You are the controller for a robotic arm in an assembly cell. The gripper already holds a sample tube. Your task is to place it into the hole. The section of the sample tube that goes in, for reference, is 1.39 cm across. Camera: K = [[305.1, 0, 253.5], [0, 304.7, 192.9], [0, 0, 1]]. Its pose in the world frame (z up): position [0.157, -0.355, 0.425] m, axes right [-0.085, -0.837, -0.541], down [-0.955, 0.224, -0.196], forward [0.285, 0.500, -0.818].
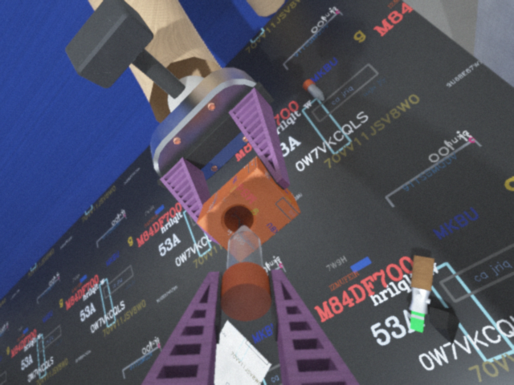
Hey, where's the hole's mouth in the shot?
(238, 220)
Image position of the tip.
(244, 228)
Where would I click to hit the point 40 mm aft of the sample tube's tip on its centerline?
(245, 292)
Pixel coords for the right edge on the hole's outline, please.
(253, 221)
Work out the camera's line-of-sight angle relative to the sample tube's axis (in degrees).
33°
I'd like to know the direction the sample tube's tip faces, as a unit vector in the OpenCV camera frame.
[-0.04, -0.44, 0.90]
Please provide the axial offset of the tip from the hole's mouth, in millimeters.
17.8 mm
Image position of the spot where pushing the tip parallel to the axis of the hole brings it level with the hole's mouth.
(244, 213)
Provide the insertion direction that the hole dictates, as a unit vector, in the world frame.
[0.59, 0.41, -0.70]
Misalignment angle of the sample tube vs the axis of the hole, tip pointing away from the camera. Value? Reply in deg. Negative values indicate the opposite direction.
-7
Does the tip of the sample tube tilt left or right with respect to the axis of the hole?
Left
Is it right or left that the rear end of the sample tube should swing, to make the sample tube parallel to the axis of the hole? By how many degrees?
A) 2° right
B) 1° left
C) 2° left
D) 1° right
C
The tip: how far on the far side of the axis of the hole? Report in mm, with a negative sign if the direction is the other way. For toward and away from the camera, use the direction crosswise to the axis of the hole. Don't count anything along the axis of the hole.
-4.2
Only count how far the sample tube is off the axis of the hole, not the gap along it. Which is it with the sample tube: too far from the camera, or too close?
Too close to the camera, 4.2 mm.
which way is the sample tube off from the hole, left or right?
right
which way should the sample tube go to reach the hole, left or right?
left
